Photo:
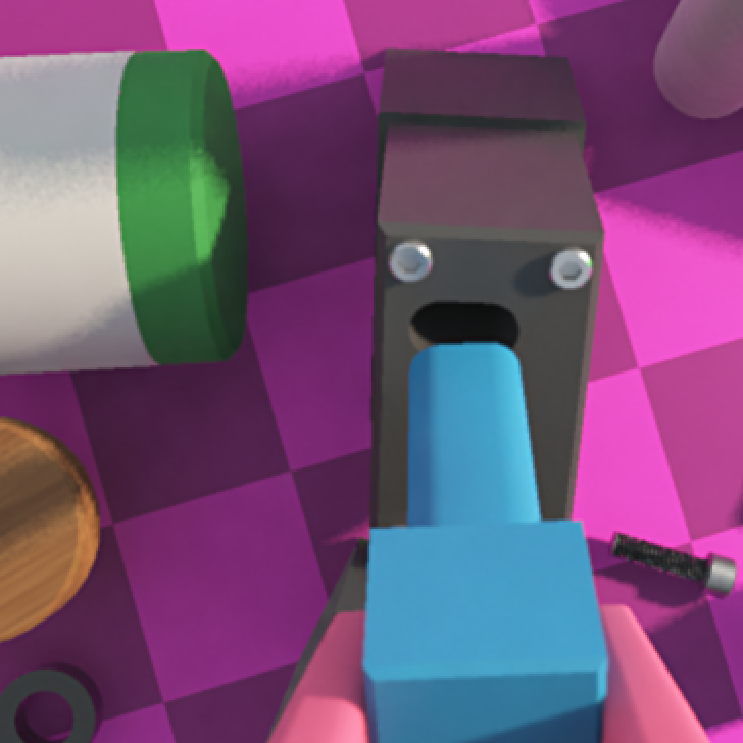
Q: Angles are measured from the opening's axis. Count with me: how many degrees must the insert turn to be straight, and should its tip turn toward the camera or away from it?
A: 2.3 degrees, away from the camera.
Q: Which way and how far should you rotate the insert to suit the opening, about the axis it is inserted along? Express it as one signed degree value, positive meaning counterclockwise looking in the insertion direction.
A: -4.9°
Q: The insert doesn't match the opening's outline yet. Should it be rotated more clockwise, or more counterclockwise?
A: It should be rotated more clockwise.
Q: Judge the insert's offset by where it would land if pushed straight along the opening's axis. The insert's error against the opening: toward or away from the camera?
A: Away
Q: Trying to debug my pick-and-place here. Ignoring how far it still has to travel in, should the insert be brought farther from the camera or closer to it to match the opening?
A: Closer
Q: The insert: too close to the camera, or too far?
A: Too far
